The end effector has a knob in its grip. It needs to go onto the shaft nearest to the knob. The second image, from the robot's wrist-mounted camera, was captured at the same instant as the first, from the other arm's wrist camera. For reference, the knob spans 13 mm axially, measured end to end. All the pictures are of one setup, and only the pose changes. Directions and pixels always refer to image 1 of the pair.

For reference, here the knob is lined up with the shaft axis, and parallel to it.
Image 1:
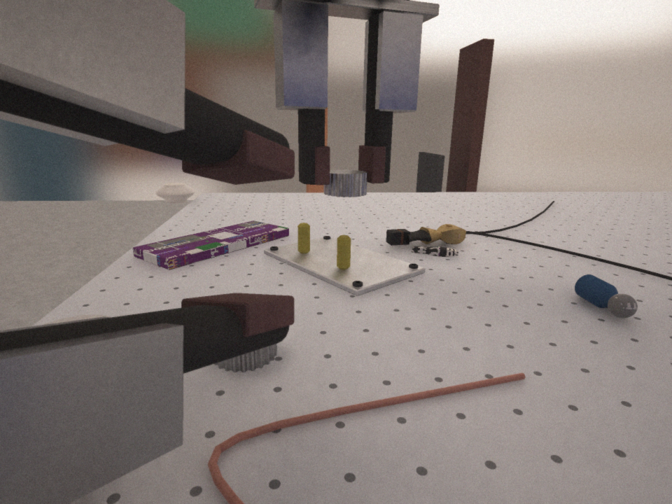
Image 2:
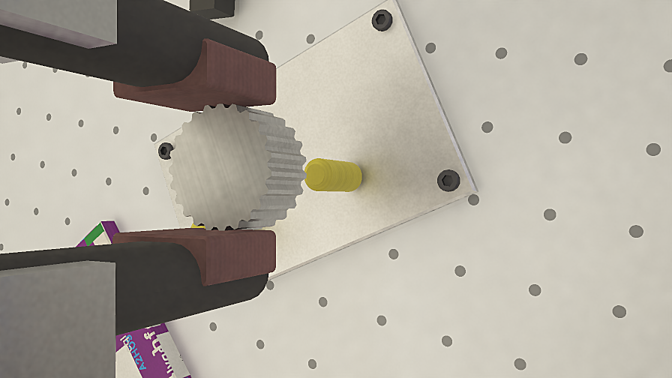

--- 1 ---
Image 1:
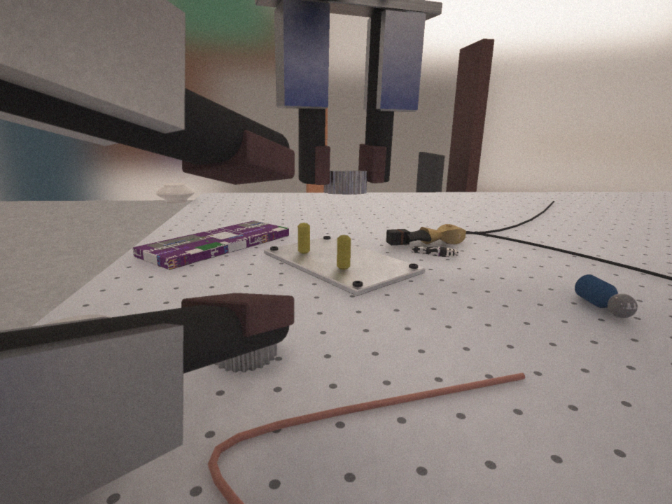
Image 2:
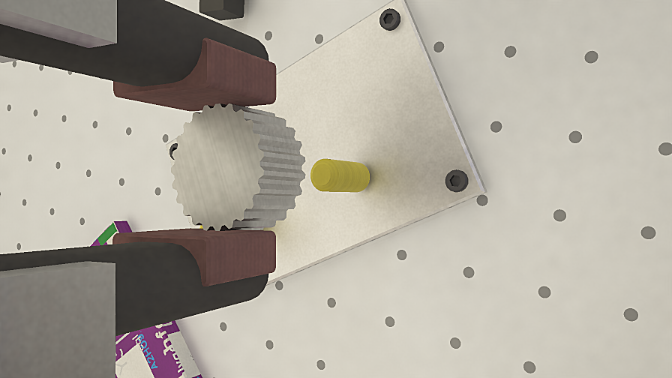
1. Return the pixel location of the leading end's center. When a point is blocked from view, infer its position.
(345, 192)
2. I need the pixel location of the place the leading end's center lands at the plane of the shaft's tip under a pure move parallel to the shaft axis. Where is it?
(344, 236)
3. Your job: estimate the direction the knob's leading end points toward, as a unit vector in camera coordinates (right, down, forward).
[-0.01, 0.97, 0.22]

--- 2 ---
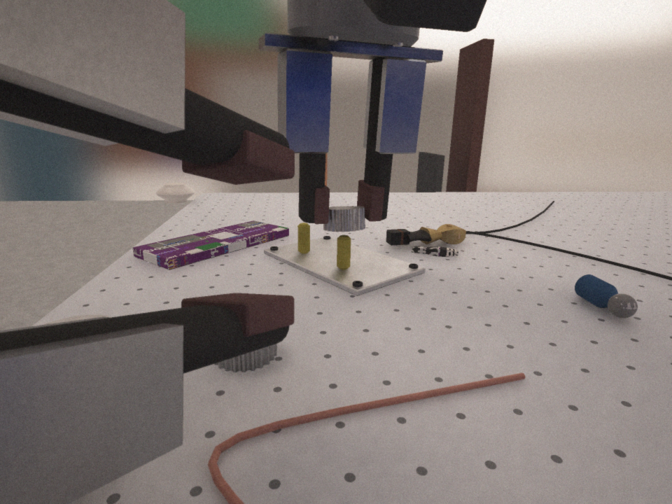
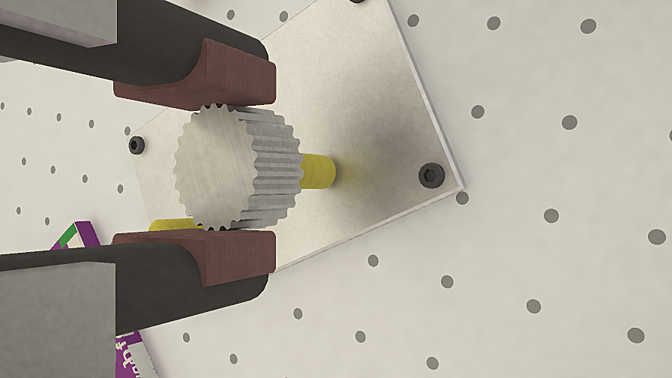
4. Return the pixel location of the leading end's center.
(344, 228)
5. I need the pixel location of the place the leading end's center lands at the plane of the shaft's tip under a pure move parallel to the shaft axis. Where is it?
(344, 236)
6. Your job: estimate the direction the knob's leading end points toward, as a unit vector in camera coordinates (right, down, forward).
[0.03, 0.98, 0.19]

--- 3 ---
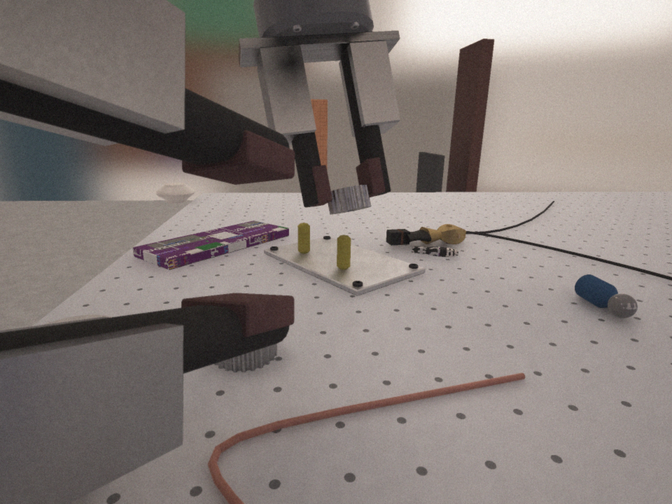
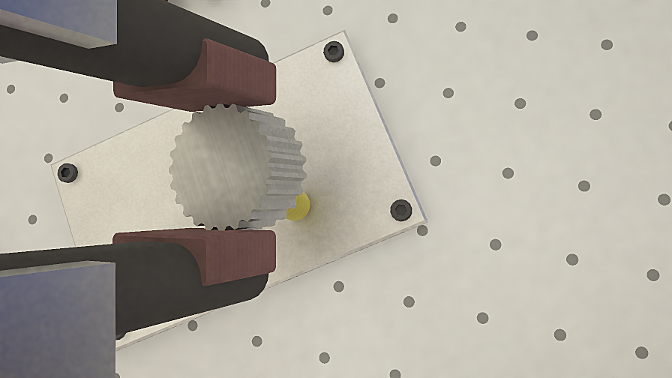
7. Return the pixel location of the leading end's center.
(350, 210)
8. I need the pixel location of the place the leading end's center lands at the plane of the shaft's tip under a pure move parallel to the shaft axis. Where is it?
(349, 235)
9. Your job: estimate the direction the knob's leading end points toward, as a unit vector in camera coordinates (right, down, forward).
[0.19, 0.98, 0.04]

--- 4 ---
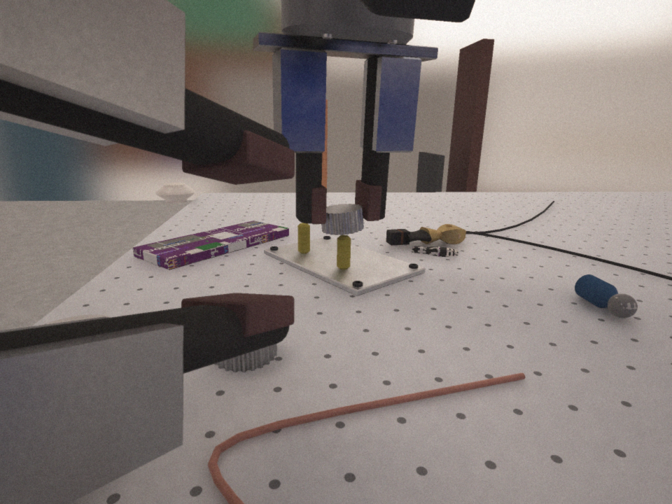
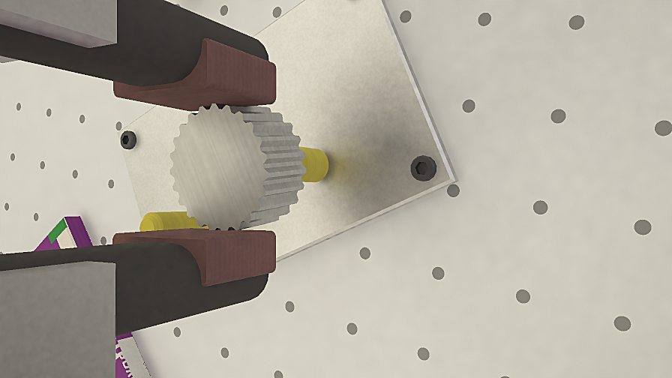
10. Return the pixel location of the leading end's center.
(342, 229)
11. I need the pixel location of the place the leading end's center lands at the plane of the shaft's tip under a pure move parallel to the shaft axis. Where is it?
(342, 236)
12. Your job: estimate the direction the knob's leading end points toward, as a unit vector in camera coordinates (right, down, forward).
[0.08, 0.94, 0.32]

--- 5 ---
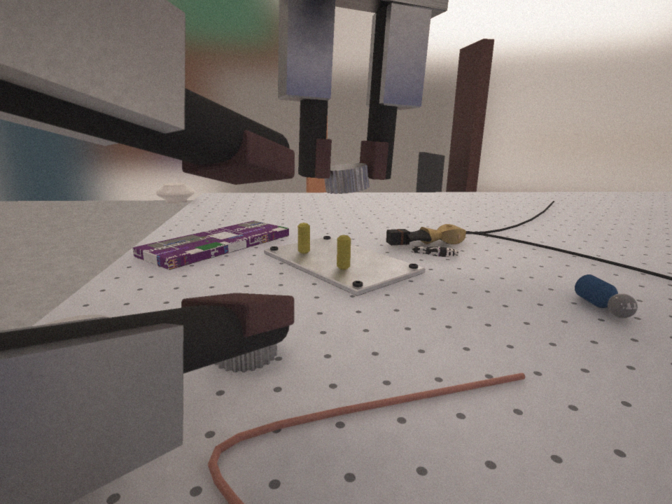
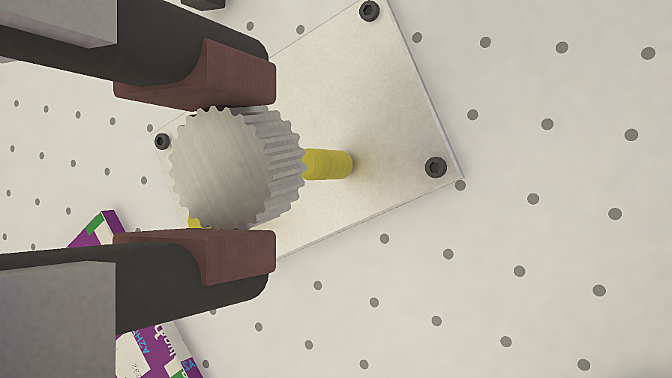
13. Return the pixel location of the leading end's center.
(347, 188)
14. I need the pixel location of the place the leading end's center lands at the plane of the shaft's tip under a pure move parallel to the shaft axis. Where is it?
(346, 237)
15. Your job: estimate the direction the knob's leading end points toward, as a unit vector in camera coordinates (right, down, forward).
[0.12, 0.93, 0.34]
